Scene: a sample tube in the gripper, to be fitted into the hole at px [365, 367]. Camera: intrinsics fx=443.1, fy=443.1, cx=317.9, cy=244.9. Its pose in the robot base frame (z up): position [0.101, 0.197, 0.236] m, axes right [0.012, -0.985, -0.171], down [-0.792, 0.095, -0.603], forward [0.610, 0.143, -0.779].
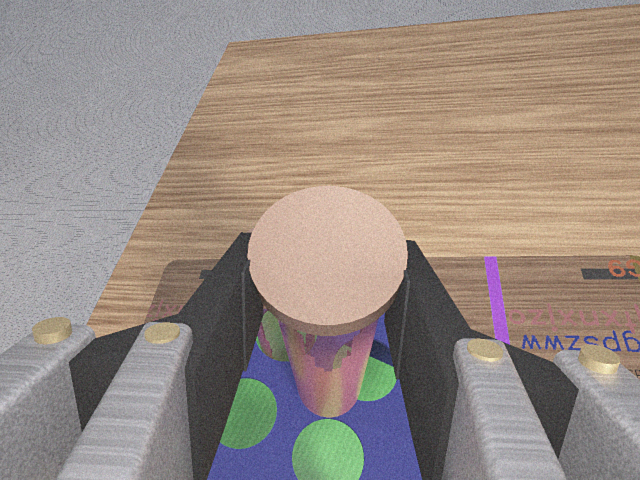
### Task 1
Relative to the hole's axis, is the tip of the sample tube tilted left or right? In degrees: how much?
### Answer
Right, 1°

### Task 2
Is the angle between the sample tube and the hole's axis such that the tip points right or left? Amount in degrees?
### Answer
Right, 1°

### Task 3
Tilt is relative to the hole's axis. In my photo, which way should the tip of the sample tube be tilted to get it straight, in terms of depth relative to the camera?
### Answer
Toward the camera

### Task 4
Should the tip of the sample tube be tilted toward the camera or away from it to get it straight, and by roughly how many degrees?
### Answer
Toward the camera, 3°

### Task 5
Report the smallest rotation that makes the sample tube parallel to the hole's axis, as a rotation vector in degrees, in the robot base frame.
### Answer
[2, 2, 1]

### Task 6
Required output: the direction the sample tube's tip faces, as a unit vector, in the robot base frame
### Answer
[0.13, 0.15, -0.98]

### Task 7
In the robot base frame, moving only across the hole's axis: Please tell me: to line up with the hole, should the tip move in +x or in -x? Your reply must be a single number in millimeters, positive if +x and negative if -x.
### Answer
9

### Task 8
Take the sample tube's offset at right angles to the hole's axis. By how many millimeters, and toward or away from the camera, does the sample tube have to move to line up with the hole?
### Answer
13 mm away from the camera.

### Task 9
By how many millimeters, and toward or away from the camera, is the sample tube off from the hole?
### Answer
13 mm toward the camera.

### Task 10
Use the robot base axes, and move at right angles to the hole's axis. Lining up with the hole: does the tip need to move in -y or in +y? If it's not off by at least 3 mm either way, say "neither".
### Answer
-y

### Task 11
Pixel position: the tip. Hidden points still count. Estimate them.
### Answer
[329, 384]

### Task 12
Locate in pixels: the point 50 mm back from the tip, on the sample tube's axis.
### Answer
[328, 351]

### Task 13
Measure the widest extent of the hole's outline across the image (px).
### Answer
67 px

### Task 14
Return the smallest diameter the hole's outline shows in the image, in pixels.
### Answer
63 px

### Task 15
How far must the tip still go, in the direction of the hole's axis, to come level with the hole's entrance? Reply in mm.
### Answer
3 mm

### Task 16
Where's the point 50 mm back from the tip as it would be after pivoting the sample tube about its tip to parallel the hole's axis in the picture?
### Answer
[333, 345]

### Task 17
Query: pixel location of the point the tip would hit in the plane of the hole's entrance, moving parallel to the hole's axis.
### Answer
[328, 386]
